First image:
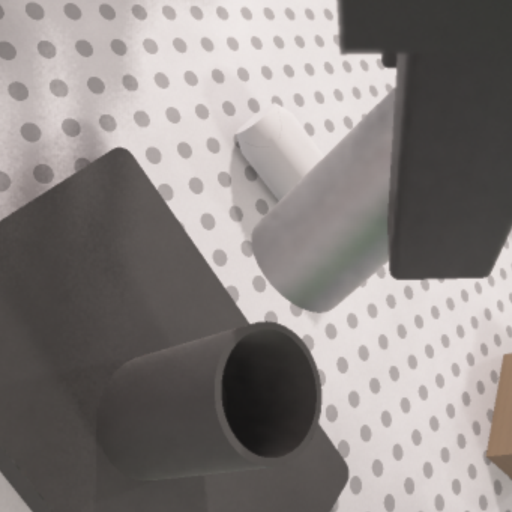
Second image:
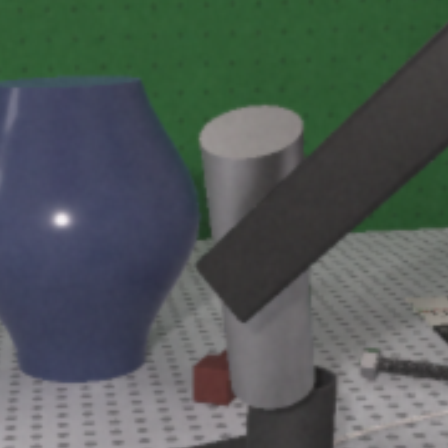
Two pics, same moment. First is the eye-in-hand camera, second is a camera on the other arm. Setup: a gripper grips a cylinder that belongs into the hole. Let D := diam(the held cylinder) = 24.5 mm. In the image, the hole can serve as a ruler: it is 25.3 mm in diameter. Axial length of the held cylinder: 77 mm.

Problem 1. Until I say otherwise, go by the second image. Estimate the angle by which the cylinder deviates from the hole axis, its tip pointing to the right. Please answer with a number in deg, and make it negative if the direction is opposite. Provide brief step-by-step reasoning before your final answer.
Tip at (272, 380)
50 mm back along its center line: (259, 231)
If it were straight, that would be at (279, 204)
The difference has a component of 17.4 px to the left
At about 3.81 px/mm, that's 17.4 / 3.81 = 4.6 mm
Its rear end leans asin(4.6 / 50) = 5° that way, so its tip points to the right
Answer: 5
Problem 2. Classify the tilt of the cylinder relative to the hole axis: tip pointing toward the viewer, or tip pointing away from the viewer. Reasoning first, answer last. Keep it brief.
If it were straight, the cylinder would be seen about 70° from end-on
It's seen about 49° from end-on
Its rear end leans 70 - 49 = 21° toward the viewer, so its tip points away from the viewer
Answer: Away
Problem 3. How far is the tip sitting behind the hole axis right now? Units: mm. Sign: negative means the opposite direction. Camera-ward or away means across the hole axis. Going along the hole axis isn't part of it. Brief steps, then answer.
The second image: tip at (272, 380), hole at (292, 377)
The first image: tip at (297, 263), hole at (271, 391)
Let g be the gap along the axis, d the offset away from the second image's camera, and s the offset to the right in the second image
s ≈ -6.0 mm
In the second image it looks -1.1 mm out along the axis: 0.94 g + 0.33 d = -1.1
In the first image it looks -24.6 mm across the axis (down is positive): 1.0 d = -24.6
Solving: g = 7.5 mm, d = -24.6 mm
Answer: -24.6
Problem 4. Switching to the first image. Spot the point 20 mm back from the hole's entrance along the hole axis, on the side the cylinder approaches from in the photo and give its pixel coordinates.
(339, 377)
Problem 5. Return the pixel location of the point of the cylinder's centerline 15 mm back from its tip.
(343, 221)
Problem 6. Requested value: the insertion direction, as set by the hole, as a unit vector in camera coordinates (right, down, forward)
[-0.72, 0.33, 0.60]
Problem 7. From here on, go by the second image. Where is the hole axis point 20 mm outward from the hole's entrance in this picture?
(295, 315)
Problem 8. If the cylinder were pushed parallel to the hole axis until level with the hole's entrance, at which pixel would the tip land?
(271, 404)
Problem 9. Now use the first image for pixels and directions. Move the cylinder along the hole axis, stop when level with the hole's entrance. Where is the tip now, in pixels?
(274, 271)
